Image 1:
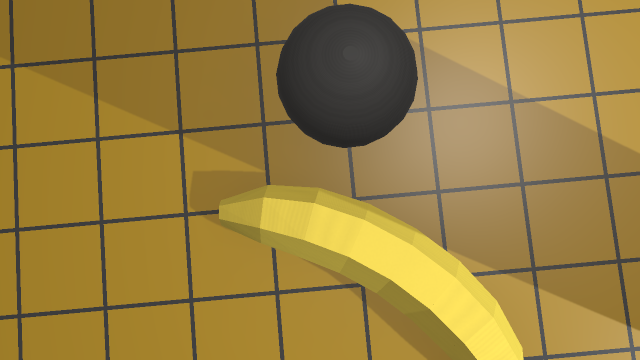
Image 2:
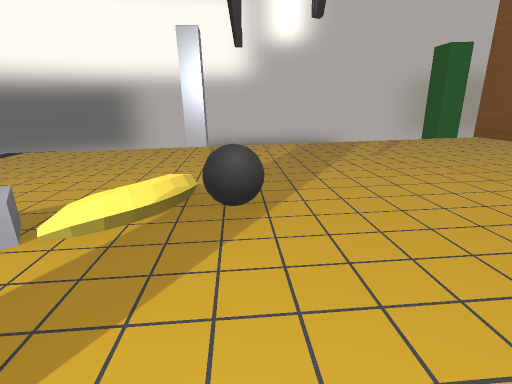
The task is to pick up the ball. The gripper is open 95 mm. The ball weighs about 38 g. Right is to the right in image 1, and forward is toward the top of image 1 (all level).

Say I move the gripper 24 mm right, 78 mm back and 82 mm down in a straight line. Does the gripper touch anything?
No
